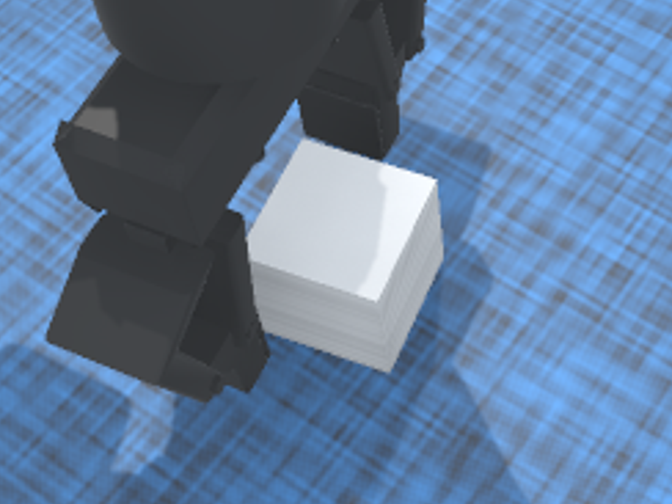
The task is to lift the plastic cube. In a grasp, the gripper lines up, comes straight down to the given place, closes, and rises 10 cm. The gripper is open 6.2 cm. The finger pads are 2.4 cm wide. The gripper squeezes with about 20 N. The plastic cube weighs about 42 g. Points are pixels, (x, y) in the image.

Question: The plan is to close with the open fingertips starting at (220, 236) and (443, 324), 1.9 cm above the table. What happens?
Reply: It's held firmly, and lifts cleanly.
